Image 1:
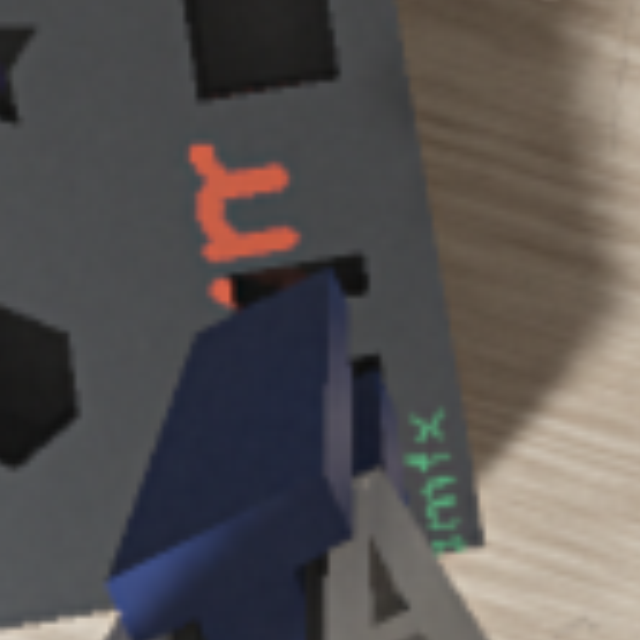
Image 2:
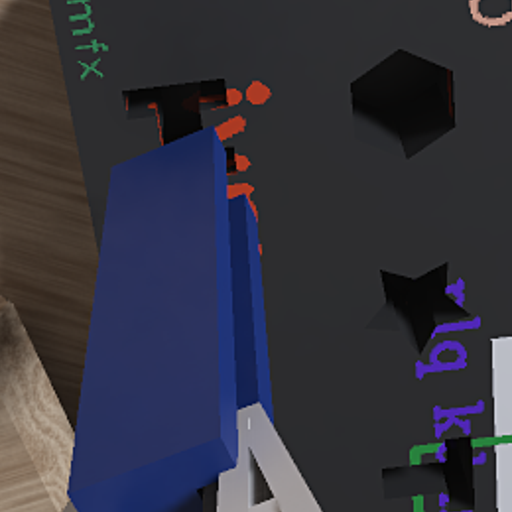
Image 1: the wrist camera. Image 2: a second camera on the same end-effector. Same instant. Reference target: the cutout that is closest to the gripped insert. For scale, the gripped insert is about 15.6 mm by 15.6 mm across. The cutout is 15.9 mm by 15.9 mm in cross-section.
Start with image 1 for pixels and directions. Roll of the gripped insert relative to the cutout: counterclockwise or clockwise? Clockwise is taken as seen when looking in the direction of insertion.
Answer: Counterclockwise

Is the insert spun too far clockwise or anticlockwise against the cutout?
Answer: anticlockwise

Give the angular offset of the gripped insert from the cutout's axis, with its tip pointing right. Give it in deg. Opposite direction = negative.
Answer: 0

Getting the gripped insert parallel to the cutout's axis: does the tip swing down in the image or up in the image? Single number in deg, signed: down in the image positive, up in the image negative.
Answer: 0

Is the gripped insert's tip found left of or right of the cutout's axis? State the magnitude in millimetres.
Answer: 0.8 mm left
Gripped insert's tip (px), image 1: (294, 371)
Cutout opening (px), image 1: (307, 335)
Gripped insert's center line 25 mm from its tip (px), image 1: (288, 432)
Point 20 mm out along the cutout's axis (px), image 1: (303, 372)
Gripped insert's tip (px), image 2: (185, 193)
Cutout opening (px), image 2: (180, 133)
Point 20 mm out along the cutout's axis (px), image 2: (179, 184)
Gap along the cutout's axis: 21.9 mm
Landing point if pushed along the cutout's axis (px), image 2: (185, 136)
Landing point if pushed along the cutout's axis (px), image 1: (299, 330)

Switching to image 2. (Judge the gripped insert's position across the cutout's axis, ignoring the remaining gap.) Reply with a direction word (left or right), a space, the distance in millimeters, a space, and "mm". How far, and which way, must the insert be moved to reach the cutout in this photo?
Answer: left 0.8 mm

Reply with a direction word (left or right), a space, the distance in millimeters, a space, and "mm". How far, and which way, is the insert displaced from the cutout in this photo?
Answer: right 0.8 mm
